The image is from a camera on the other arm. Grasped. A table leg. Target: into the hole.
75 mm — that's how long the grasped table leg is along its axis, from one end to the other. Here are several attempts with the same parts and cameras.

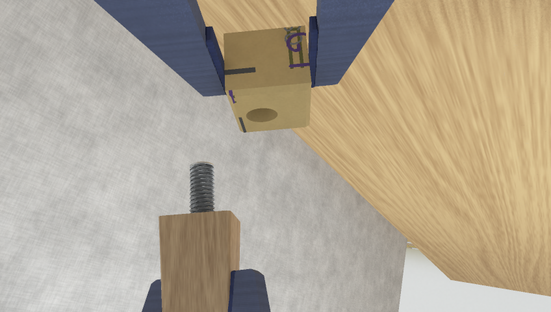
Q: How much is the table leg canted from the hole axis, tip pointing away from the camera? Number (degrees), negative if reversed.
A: 0.0

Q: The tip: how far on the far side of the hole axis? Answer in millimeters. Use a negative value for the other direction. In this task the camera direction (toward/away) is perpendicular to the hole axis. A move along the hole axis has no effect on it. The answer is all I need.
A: 18.1

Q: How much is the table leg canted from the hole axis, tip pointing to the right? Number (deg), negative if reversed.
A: 0.0

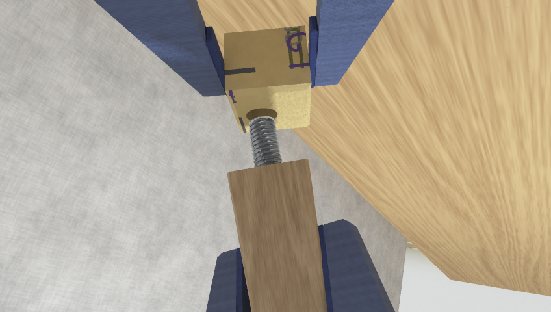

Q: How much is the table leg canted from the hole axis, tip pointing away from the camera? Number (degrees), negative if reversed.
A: 3.0

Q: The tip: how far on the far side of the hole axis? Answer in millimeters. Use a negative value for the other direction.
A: 0.2

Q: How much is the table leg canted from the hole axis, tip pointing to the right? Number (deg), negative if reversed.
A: -4.8

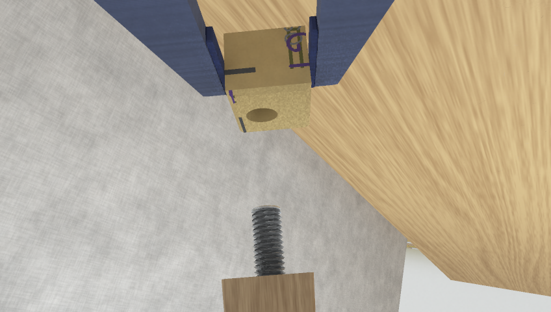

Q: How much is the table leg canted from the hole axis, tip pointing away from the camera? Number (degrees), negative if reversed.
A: 1.4

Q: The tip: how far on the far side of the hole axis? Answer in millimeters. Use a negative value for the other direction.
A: -1.8

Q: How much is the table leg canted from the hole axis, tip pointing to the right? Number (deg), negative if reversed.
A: -0.1

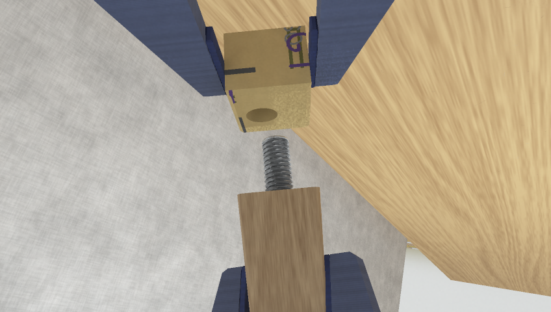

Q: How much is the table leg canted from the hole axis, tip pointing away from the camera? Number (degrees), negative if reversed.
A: 0.4

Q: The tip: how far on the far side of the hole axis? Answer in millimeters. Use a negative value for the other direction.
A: 1.5

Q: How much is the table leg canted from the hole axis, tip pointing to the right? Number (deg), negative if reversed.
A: -0.6

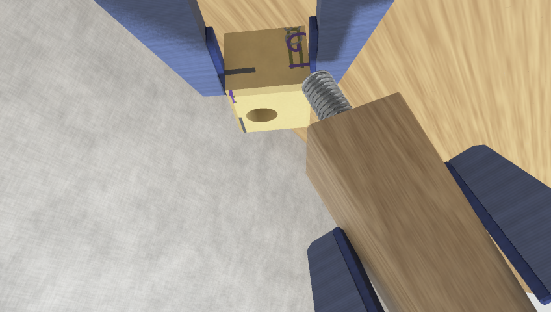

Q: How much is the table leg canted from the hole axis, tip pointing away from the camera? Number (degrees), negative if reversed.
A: 10.9

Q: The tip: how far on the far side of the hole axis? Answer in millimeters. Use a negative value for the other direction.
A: -19.4

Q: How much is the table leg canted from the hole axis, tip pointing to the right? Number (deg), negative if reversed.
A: -18.8

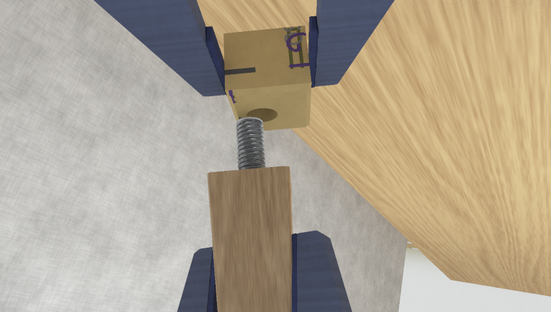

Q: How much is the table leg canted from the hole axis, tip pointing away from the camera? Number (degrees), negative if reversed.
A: 0.0

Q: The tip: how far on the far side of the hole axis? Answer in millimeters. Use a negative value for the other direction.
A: -0.4

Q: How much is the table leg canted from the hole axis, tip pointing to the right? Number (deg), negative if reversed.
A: 0.0

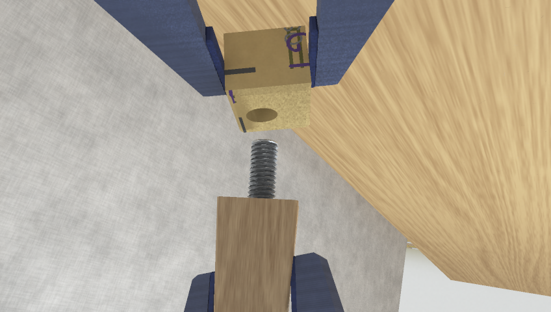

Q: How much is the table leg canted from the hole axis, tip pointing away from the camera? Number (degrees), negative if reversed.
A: -5.5

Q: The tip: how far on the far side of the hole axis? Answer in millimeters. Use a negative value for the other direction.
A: 1.7

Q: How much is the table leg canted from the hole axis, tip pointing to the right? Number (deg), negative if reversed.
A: 7.1
